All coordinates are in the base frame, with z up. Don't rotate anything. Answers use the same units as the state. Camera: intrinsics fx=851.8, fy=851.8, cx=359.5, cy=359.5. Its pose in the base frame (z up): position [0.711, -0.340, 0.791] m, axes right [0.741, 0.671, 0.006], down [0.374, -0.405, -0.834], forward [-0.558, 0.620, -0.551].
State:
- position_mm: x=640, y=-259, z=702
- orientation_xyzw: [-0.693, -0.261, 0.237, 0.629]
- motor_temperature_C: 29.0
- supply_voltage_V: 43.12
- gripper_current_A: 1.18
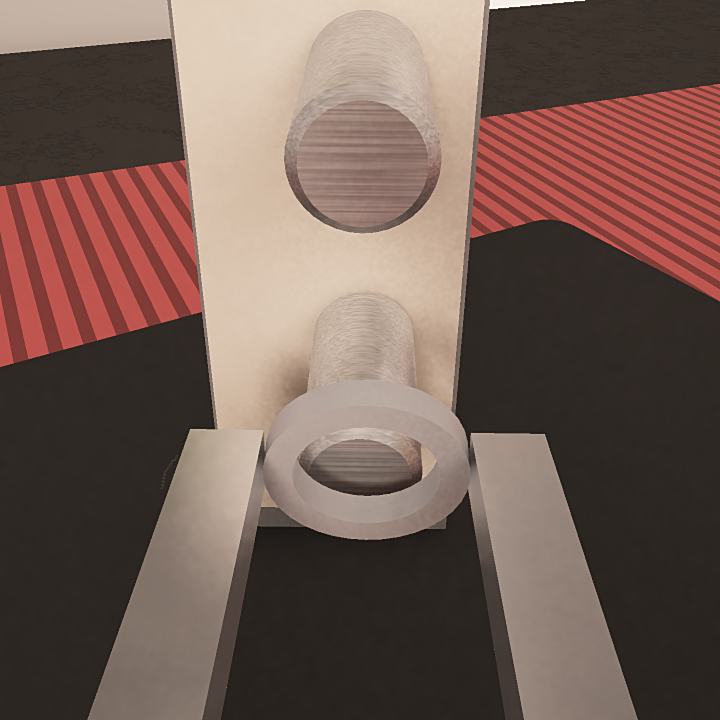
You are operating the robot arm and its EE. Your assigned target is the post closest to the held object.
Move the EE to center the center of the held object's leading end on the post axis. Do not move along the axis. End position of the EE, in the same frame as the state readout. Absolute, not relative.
x=639, y=-260, z=688
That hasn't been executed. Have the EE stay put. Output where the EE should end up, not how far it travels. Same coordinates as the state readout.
x=640, y=-259, z=702
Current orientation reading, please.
[-0.693, -0.261, 0.237, 0.629]
